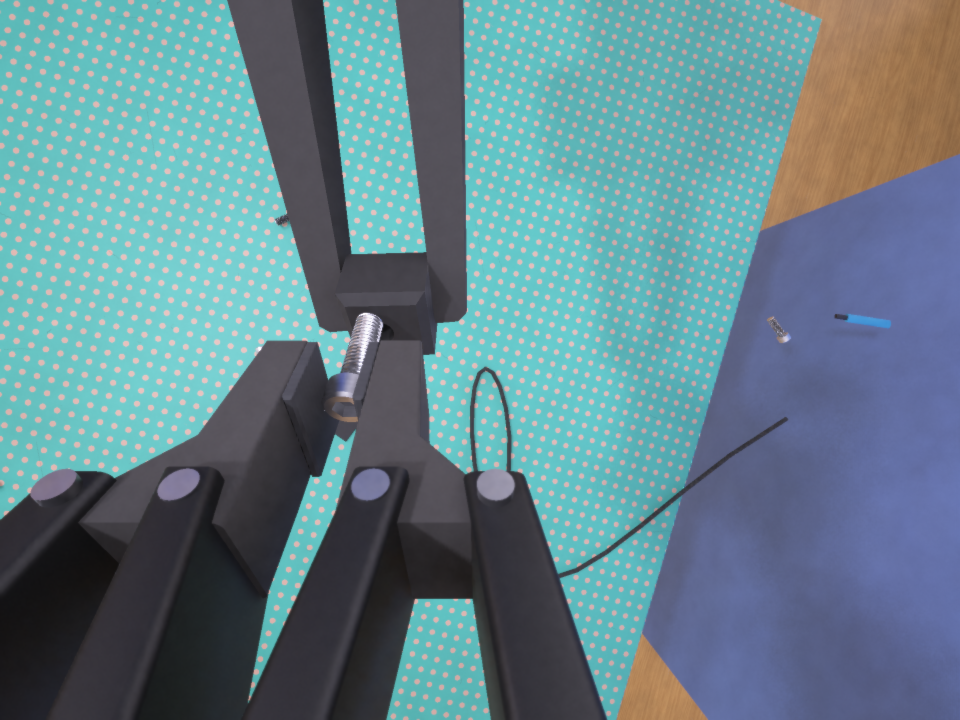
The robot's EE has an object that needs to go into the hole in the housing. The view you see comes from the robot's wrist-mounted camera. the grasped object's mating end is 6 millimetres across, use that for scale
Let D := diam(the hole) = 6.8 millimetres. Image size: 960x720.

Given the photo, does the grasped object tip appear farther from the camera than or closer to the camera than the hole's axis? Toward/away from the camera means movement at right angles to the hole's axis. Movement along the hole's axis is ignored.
closer

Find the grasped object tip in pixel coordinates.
[369, 322]

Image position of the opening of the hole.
[379, 332]

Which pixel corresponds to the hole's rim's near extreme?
[381, 322]

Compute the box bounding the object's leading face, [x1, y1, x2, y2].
[356, 312, 382, 331]

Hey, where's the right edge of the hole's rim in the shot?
[393, 336]

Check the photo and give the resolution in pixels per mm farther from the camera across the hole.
3.0

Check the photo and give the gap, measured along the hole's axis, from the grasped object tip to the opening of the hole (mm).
2.1 mm

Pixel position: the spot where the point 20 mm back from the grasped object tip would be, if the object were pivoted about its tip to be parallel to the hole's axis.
[353, 396]

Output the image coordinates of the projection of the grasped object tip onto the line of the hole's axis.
[378, 339]

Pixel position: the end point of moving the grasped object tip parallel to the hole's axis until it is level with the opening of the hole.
[371, 315]

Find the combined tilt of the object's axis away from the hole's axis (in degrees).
2 degrees
